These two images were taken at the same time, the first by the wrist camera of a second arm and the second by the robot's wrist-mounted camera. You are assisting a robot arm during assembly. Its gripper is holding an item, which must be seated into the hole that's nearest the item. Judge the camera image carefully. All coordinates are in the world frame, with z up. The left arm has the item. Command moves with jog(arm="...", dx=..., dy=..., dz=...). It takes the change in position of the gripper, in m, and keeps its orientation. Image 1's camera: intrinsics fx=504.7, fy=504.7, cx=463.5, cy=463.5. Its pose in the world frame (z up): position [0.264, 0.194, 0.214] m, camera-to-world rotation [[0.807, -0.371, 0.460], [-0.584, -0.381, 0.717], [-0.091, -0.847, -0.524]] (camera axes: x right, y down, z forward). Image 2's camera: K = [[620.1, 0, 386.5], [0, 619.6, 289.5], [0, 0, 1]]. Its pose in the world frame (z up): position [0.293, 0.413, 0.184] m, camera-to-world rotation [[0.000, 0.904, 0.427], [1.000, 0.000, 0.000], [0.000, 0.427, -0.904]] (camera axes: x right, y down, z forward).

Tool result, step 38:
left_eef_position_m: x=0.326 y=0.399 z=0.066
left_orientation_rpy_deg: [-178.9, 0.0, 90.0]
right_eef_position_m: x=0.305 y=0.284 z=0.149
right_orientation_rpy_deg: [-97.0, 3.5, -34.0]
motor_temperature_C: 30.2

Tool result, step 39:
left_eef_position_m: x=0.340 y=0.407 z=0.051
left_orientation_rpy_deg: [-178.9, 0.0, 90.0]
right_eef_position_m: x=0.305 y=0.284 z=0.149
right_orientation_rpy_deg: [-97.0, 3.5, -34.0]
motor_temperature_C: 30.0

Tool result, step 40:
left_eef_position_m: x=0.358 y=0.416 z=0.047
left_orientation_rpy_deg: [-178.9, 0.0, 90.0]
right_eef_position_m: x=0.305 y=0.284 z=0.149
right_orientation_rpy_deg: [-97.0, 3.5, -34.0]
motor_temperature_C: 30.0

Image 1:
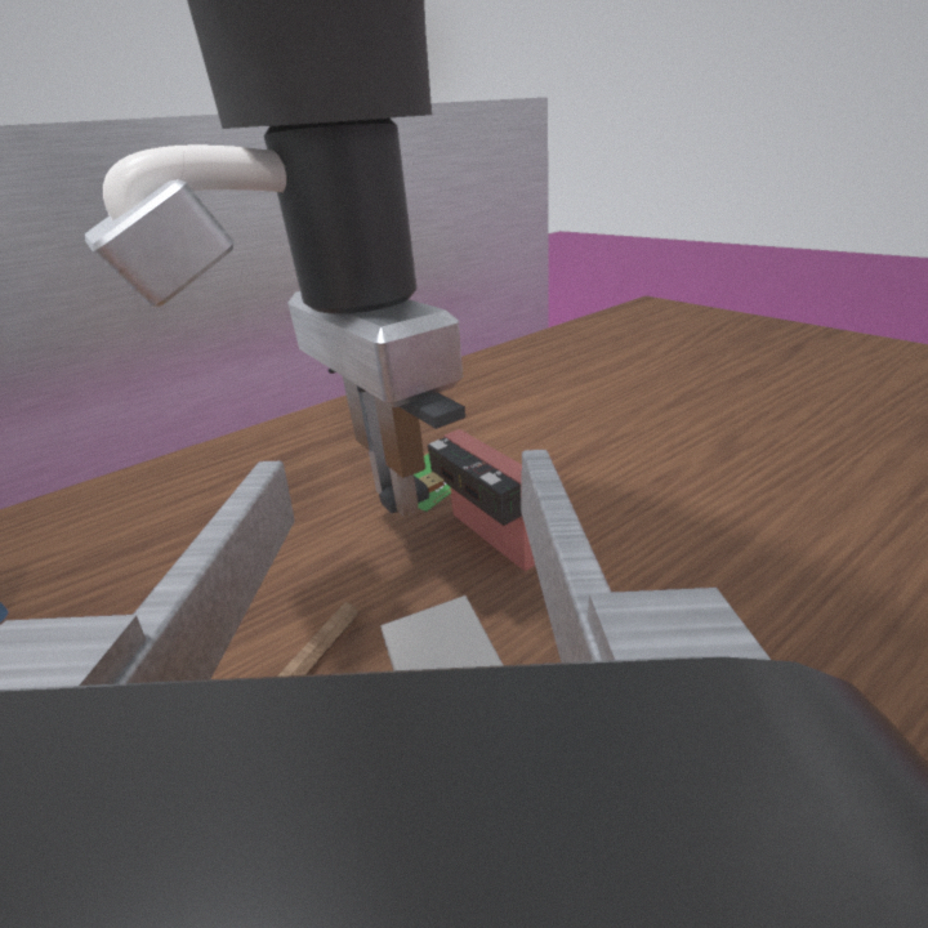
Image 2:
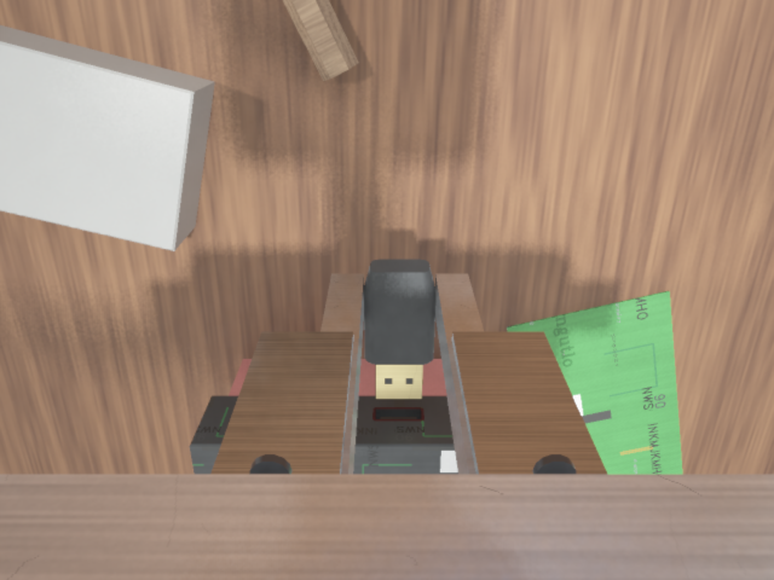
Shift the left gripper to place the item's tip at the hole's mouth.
jog(arm="left", dx=0.006, dy=0.000, dz=0.000)
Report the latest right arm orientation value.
[-97.0, 3.5, -34.0]
